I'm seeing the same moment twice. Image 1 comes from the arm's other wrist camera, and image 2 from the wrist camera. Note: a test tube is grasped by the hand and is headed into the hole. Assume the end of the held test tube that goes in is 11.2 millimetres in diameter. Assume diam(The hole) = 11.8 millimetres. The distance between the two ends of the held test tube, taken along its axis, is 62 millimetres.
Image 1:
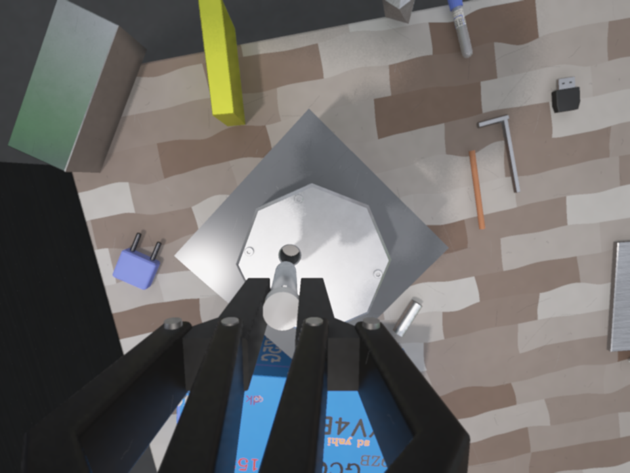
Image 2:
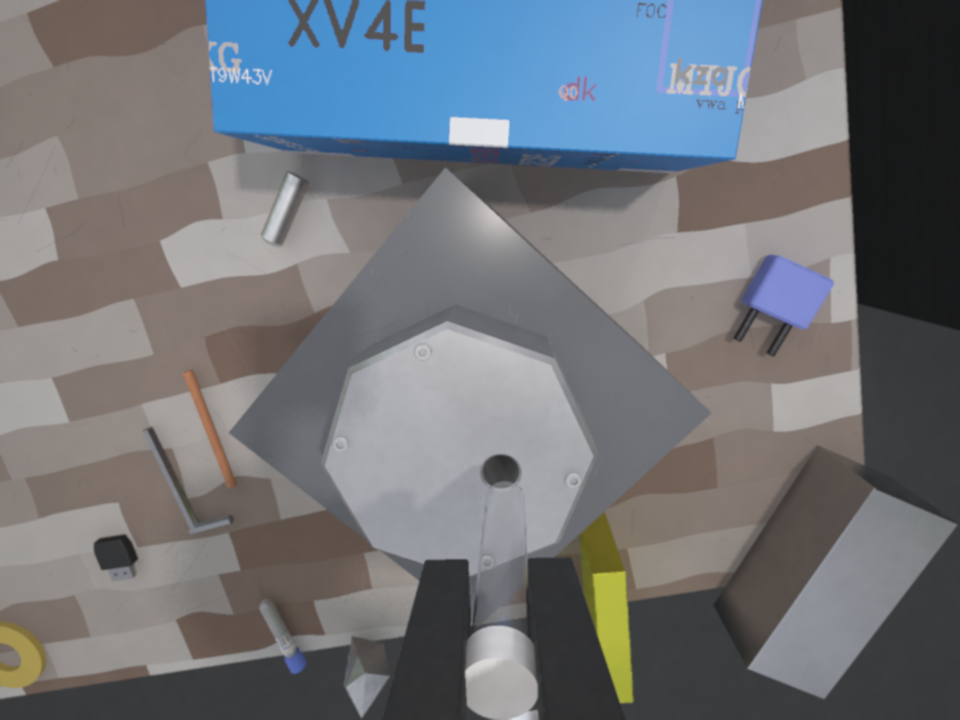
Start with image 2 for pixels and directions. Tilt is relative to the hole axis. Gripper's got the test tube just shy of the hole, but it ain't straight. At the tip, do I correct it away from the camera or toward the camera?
Away
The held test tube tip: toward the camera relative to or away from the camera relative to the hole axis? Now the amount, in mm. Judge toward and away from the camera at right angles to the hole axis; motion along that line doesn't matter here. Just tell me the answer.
3.9 mm toward
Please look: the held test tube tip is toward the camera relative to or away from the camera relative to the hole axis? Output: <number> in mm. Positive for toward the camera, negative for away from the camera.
3.9
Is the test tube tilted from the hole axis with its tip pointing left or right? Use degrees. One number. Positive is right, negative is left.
2
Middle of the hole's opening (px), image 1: (289, 255)
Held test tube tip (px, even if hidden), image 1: (285, 271)
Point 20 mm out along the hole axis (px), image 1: (288, 263)
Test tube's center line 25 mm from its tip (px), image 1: (284, 284)
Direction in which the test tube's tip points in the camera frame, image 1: [-0.05, -0.12, 0.99]
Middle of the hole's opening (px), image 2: (500, 473)
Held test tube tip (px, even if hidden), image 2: (505, 497)
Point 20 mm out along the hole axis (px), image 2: (500, 505)
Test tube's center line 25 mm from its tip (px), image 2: (503, 553)
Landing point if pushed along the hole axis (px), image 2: (504, 461)
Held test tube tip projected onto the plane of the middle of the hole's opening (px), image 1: (287, 262)
